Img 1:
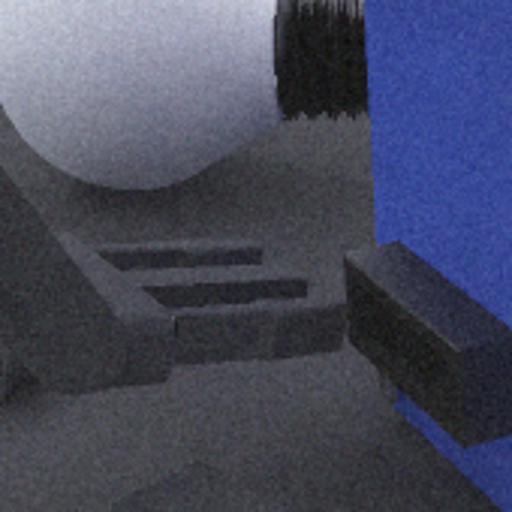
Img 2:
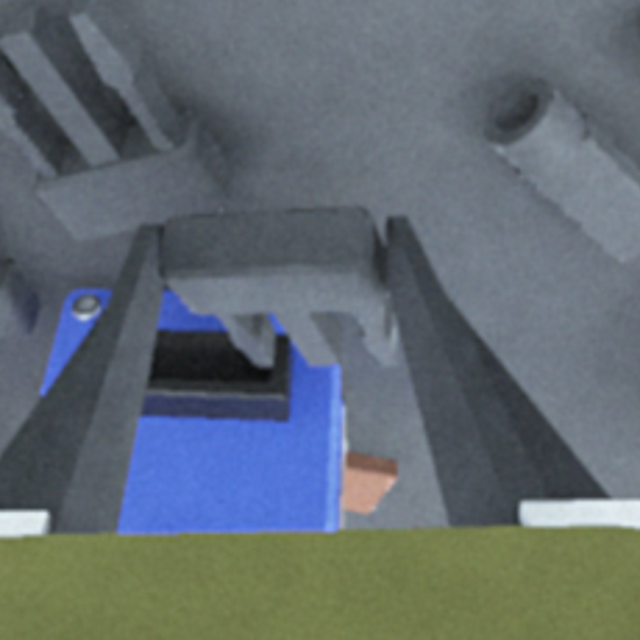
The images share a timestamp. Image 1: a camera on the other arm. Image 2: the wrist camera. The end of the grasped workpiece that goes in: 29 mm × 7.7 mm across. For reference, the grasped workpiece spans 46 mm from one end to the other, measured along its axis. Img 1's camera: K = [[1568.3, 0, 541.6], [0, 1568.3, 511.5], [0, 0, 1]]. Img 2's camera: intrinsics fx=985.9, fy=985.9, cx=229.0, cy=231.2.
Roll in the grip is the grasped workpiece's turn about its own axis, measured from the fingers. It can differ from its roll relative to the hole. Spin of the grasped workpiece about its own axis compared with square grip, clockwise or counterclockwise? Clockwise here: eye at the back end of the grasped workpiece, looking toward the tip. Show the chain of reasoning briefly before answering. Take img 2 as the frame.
Across its tip, its midline runs from (259, 347) to (396, 345)
Square in the fingers, that would run from (259, 353) to (396, 338)
So it's rolled about 6° clockwise
So: clockwise

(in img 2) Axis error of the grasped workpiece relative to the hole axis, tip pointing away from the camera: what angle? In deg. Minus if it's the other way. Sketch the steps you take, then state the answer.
If it were straight, the grasped workpiece would be seen about 34° from end-on
It's seen about 23° from end-on
Its back end leans 34 - 23 = 11° closer to the camera, so its tip points farther from the camera
So: 11

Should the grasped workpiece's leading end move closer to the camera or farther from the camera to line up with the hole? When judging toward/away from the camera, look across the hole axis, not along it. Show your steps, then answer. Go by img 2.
Img 2: tip at (326, 346), hole at (195, 360)
Img 1: tip at (296, 293), hole at (399, 347)
Let g be the gap along the axis, d the offset away from img 2's camera, and s the offset to the right in img 2
s ≈ 25.0 mm
In img 2 it looks -3.4 mm out along the axis: 0.56 g + 0.82 d - 0.1 s = -3.4
In img 1 it looks 13.0 mm out along the axis: 0.92 g + 0.12 d + 0.37 s = 13.0
Solving: g = 4.6 mm, d = -4.3 mm
So: farther

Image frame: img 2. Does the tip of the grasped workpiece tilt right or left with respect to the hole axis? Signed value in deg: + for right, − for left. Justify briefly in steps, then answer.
Tip at (326, 346)
30 mm back along its center line: (287, 283)
If it were straight, that would be at (320, 244)
The difference has a component of 40.0 px left
At about 6.17 px/mm, that's 40.0 / 6.17 = 6.5 mm
Its back end leans asin(6.5 / 30) = 13° that way, so its tip points right
So: 13

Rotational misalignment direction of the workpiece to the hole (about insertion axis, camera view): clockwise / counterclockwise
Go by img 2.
clockwise

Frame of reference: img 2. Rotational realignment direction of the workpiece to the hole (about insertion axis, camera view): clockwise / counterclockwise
counterclockwise
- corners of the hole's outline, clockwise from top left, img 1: (351, 278), (449, 362), (450, 421), (355, 333)
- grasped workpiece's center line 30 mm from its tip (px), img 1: (118, 304)
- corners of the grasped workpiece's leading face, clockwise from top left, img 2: (261, 327), (397, 325), (396, 365), (257, 366)
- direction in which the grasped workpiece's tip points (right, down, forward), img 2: [0.30, 0.43, 0.85]
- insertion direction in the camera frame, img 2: [0.11, 0.64, 0.76]
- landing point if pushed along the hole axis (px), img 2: (327, 360)
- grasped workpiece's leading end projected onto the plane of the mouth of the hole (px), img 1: (325, 287)

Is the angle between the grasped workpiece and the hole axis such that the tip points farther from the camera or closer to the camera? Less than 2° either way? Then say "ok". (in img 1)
farther

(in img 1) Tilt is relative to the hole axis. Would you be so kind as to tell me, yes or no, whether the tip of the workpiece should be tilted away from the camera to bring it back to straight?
No
